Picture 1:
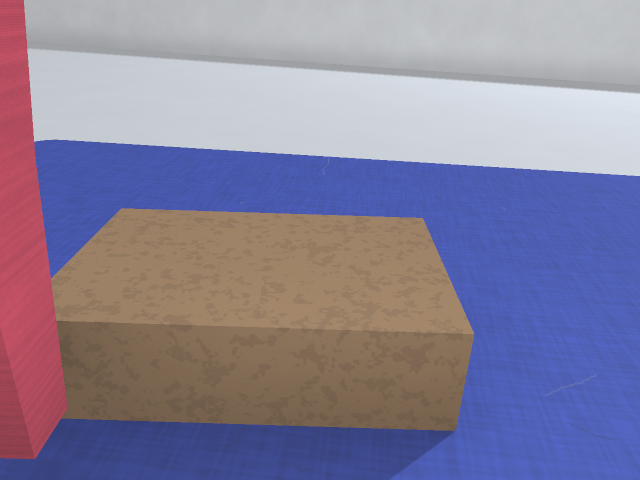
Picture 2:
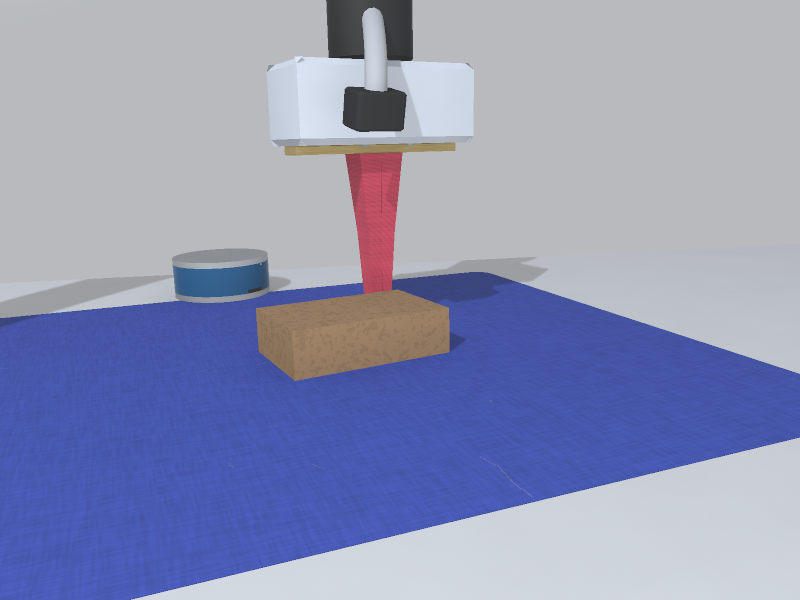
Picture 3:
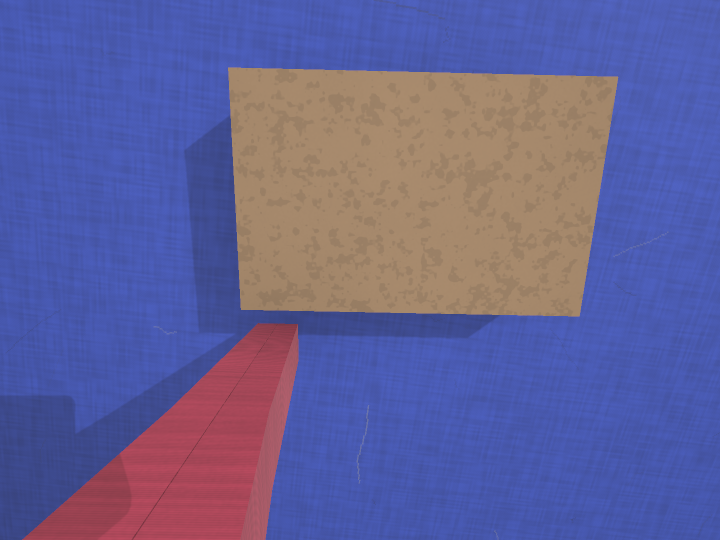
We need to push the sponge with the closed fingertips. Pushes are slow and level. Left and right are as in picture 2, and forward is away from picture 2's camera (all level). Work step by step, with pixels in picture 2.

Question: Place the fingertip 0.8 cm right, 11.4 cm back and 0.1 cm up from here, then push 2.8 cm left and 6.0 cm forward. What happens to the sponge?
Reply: Center of mass: (352, 330)
Path: (385, 353) to (344, 328)
The line of the push goes through the center of mass.
That leaves almost no lever to turn it.
Answer: It slides along with almost no turn.
